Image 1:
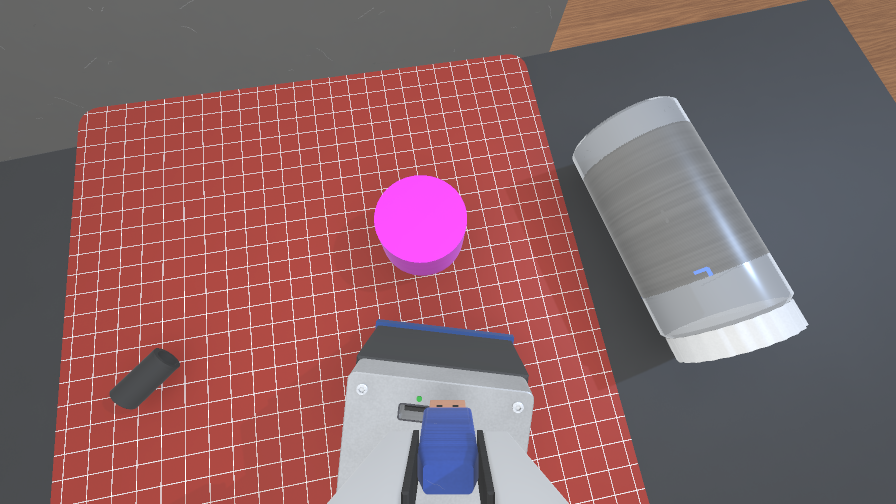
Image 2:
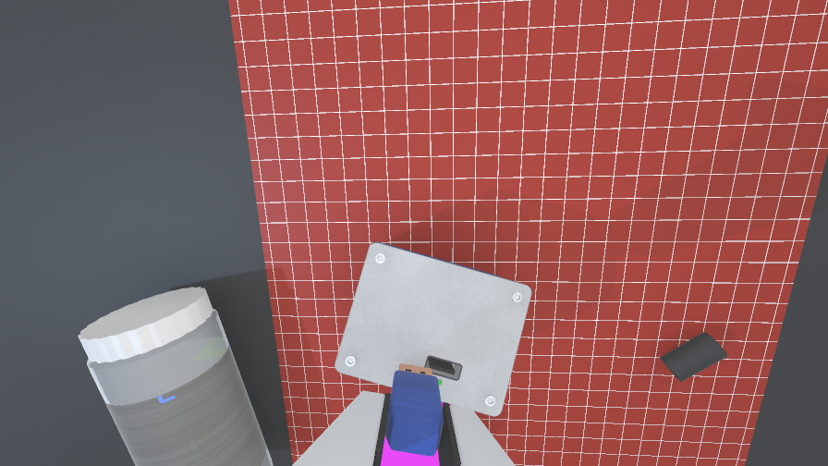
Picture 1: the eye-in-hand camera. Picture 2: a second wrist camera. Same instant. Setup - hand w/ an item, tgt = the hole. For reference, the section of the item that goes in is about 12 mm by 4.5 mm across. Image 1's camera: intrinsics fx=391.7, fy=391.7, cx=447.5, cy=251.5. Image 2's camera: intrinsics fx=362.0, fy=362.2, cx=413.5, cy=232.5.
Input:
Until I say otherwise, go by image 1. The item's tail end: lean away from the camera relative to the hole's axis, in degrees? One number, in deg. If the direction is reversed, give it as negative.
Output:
-5
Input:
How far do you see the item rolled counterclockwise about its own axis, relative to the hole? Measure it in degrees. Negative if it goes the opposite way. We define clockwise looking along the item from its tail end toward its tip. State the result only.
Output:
7
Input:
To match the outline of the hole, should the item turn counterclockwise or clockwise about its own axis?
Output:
clockwise
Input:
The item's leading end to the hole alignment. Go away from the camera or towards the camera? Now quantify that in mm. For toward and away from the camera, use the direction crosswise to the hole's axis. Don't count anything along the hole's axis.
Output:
away, 4 mm
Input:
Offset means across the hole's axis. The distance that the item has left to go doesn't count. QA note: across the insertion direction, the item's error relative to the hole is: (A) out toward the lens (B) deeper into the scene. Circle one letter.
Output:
A
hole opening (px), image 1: [417, 413]
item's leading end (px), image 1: [447, 406]
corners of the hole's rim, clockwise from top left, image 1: [400, 404], [436, 408], [434, 422], [398, 418]
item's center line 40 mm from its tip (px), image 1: [448, 470]
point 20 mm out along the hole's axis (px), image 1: [411, 446]
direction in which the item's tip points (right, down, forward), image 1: [0.00, 0.01, 1.00]
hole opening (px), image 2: [443, 368]
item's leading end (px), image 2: [414, 371]
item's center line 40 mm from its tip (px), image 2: [414, 431]
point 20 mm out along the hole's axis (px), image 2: [449, 386]
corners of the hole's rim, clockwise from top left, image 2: [428, 356], [461, 365], [457, 379], [425, 370]
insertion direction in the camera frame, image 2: [-0.02, 0.07, 1.00]
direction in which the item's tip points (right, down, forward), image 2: [0.01, -0.01, 1.00]
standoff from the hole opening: 0 mm
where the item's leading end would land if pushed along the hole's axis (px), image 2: [414, 371]
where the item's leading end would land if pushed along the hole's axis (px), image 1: [447, 405]
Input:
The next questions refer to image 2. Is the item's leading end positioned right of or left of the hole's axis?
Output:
left
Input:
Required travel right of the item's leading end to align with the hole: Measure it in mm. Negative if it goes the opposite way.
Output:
11
